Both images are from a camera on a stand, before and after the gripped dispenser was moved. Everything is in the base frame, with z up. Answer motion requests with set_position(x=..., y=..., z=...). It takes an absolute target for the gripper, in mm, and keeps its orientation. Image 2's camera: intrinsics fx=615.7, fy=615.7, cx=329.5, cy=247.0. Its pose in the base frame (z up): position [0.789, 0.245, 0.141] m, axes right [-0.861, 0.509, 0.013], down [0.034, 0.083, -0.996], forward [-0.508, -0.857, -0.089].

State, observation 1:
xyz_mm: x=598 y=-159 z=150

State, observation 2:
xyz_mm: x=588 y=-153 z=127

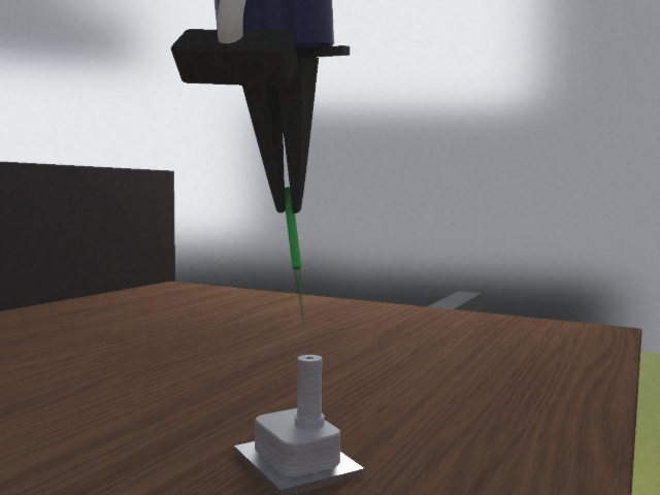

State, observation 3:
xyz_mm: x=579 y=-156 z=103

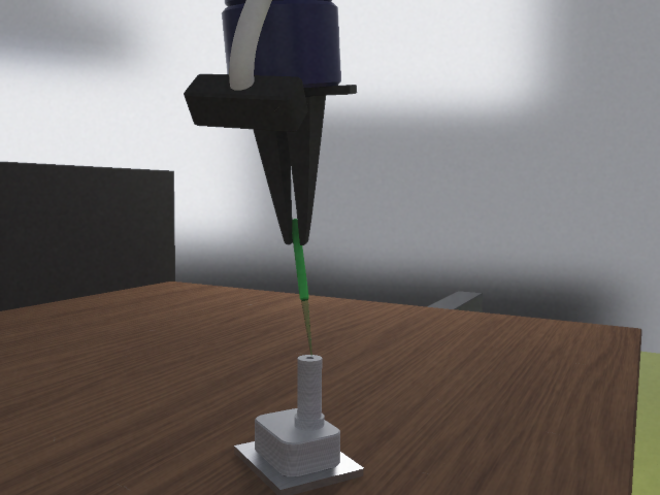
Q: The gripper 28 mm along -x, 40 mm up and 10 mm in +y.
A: set_position(x=551, y=-146, z=143)

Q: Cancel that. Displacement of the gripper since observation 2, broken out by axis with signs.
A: x=-9 y=-3 z=-24

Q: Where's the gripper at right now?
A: x=579 y=-156 z=103
